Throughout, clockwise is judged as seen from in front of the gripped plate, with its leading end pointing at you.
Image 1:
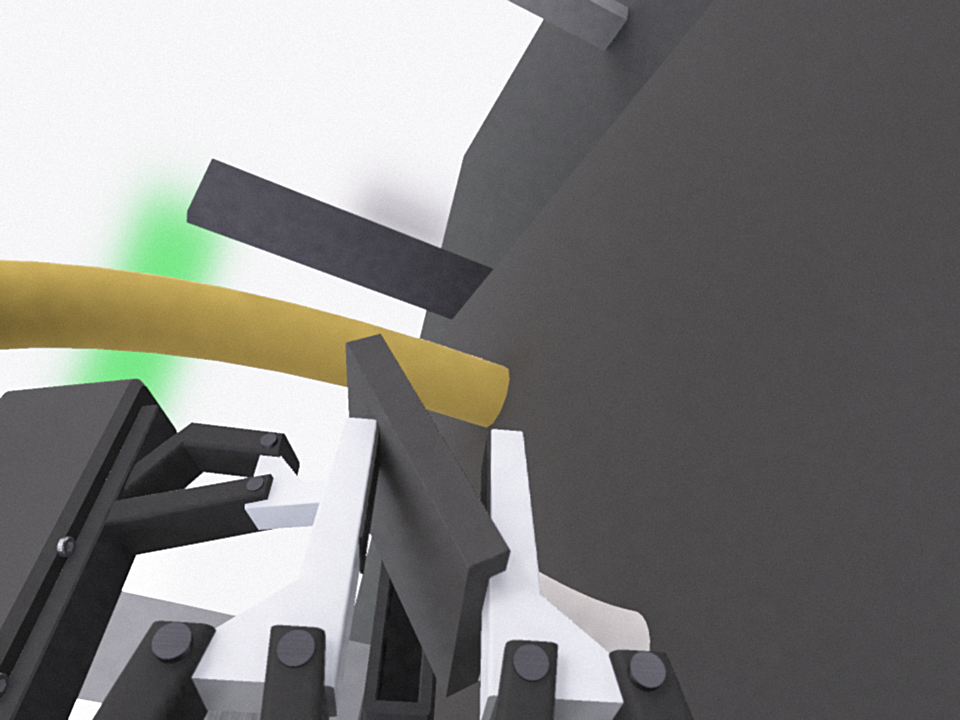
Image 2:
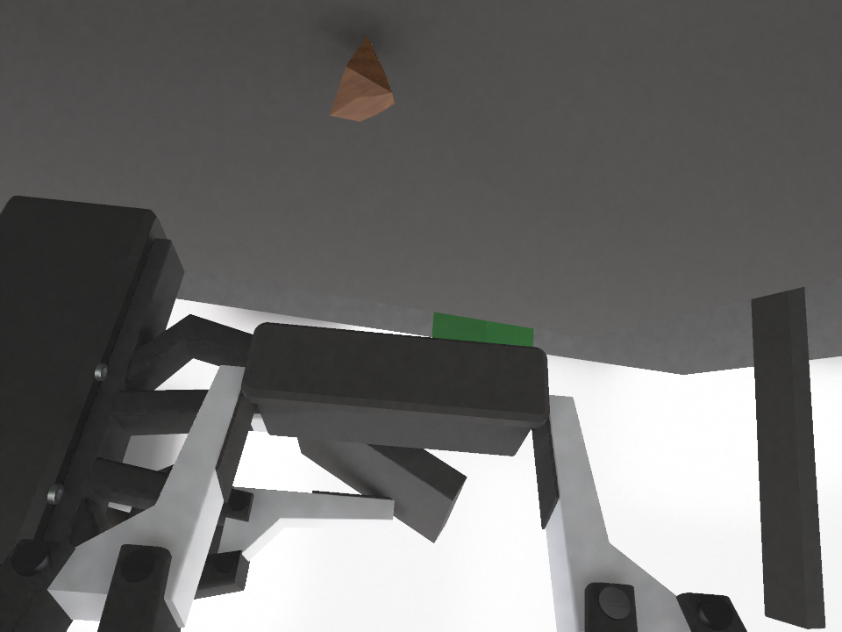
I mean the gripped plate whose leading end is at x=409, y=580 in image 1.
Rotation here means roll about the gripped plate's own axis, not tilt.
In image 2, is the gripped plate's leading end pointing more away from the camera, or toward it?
Toward

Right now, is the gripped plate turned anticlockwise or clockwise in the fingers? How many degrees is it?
Clockwise, 29°
